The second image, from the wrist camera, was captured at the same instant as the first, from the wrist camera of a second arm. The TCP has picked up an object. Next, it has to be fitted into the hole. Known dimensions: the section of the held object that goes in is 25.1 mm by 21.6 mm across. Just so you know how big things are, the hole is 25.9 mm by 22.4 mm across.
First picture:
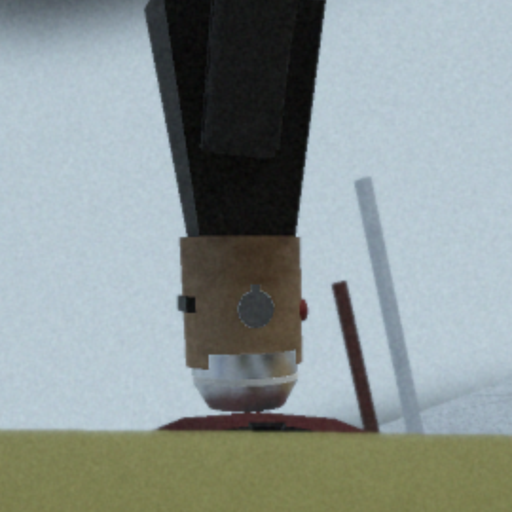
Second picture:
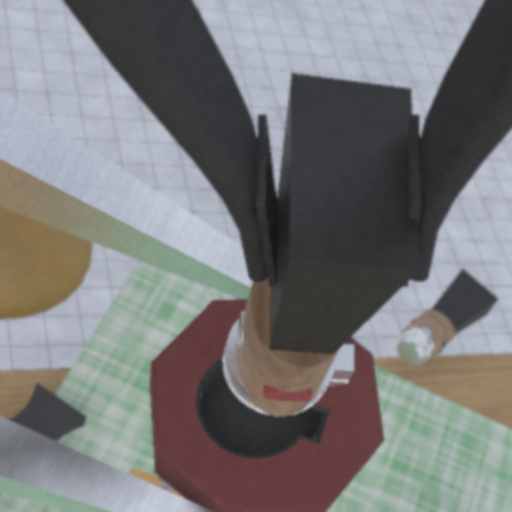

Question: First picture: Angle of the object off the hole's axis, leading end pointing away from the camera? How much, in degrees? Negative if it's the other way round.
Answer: -1
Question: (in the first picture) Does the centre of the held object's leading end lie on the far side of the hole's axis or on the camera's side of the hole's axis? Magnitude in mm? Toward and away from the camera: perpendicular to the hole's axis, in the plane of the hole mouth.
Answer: 1.8 mm to the far side
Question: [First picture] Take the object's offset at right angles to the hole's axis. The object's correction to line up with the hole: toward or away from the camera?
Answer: Toward
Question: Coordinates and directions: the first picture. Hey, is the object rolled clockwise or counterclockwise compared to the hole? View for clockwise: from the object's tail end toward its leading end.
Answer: counterclockwise
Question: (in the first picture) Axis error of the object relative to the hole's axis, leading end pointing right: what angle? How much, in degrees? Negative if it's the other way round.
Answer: 2
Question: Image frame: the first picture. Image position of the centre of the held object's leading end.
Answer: (246, 404)
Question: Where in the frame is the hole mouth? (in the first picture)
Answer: (268, 438)
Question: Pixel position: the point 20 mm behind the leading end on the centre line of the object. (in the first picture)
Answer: (243, 306)
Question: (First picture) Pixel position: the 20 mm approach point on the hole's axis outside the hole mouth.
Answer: (269, 341)
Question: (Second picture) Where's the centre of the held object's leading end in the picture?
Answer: (273, 375)
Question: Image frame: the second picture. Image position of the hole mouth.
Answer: (254, 403)
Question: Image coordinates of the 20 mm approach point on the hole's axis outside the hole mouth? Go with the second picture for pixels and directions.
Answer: (266, 368)
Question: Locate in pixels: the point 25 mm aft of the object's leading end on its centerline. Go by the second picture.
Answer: (293, 323)
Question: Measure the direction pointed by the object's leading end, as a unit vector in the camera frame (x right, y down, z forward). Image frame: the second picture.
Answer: [-0.21, 0.35, 0.91]
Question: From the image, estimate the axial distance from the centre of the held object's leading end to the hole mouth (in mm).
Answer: 6.6
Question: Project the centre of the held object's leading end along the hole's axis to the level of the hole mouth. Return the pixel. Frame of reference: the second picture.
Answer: (269, 386)
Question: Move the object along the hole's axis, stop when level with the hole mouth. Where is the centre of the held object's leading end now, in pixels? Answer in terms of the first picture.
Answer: (246, 435)
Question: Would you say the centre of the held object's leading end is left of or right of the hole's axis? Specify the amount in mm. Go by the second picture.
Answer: 1.8 mm right
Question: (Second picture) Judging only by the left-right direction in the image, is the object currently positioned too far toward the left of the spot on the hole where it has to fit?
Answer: No
